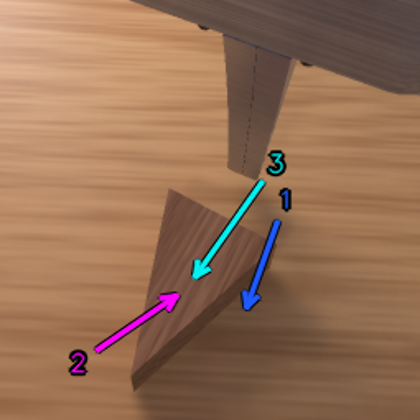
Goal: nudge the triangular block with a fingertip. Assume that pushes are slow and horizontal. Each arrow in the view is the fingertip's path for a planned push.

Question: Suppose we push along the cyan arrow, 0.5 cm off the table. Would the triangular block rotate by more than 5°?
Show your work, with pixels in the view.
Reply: The push goes from [261, 182] to [195, 276].
In the view, it goes mostly down.
The center of mass is at [193, 274]. Projected to the push's height, it's at [193, 280].
The push's line passes through the center of mass.
Pushing down, through the center of mass, slides it with almost no turn.
Answer: No.
